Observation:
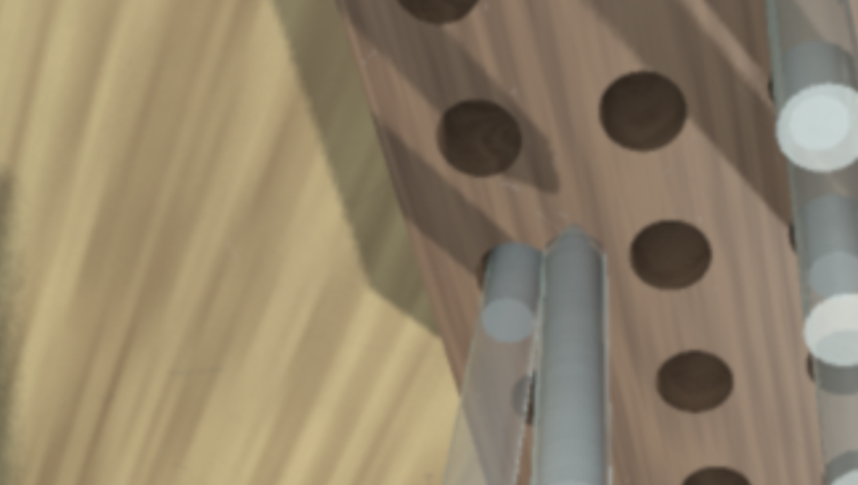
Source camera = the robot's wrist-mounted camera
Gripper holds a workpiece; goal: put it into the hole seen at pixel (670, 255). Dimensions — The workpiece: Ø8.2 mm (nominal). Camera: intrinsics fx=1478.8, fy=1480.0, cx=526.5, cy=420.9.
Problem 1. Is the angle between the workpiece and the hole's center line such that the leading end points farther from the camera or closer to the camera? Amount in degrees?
Closer, 0.1 deg
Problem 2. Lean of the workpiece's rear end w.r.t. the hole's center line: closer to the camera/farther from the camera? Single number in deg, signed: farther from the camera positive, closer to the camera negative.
0.1
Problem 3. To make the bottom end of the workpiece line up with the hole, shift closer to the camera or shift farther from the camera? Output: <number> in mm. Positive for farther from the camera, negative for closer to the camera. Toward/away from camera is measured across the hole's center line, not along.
5.9
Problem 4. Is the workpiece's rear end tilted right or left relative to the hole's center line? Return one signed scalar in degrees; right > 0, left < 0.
3.5
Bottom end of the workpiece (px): [574, 229]
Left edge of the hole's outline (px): [628, 252]
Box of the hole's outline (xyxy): [628, 219, 712, 290]
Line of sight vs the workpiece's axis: 31.1 deg
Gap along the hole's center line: 4.9 mm
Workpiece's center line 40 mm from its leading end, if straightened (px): [549, 421]
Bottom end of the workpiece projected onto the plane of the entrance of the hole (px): [576, 210]
